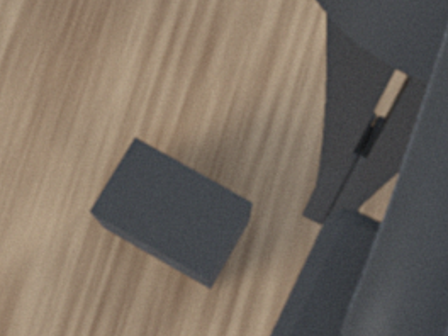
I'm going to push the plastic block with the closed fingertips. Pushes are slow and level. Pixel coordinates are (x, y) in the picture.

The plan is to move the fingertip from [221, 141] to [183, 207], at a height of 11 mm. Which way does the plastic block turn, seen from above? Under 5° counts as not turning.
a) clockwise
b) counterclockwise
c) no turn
c

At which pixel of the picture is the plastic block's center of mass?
[174, 216]

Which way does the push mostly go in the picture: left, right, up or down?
down
